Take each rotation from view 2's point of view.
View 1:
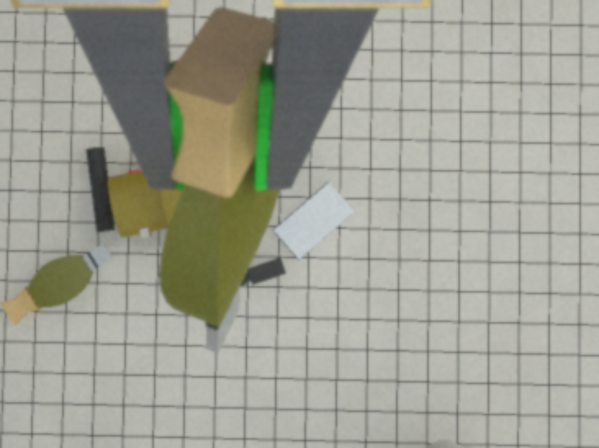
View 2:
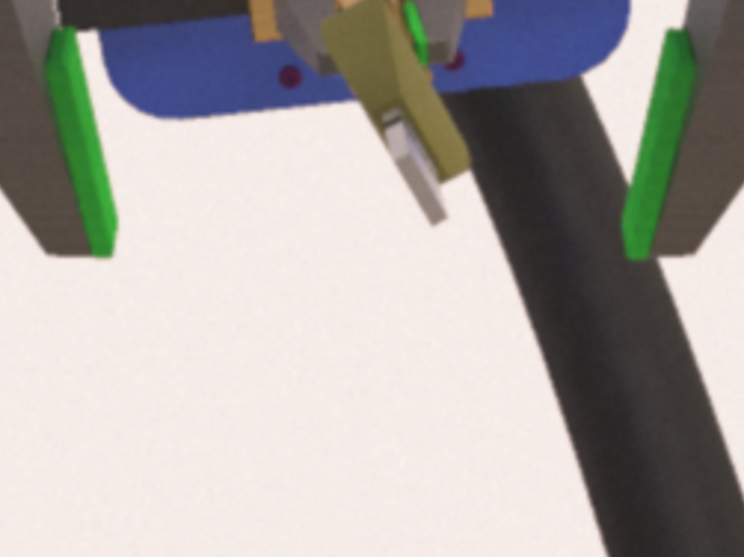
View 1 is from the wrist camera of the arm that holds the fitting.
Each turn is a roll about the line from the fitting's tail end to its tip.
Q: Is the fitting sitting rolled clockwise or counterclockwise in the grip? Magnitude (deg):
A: 24 degrees counterclockwise
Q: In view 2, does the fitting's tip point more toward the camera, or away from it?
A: Toward
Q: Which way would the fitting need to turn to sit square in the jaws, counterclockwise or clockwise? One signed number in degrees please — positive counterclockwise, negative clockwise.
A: -24
